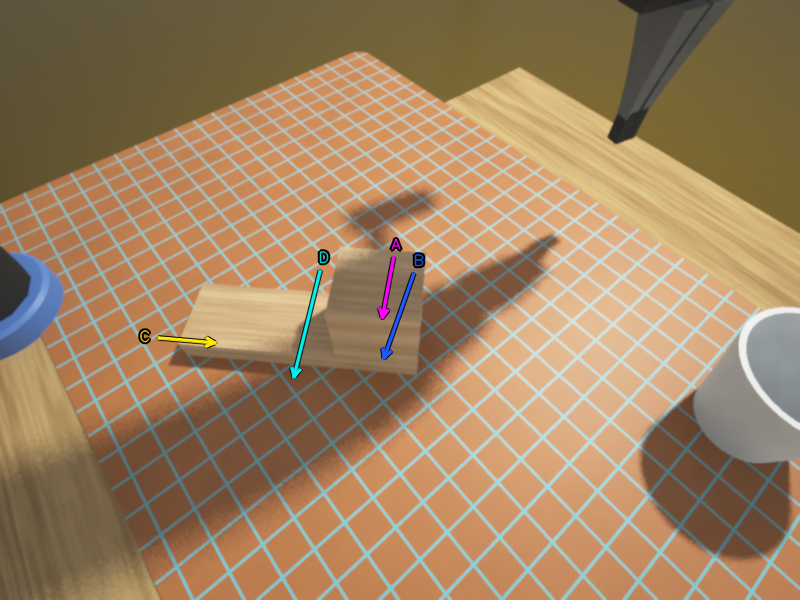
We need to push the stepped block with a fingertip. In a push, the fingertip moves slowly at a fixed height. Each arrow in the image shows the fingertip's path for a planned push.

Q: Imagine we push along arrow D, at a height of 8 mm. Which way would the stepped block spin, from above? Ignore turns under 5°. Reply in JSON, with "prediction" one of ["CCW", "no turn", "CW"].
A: {"prediction": "CCW"}

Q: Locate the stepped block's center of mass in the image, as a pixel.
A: (342, 317)
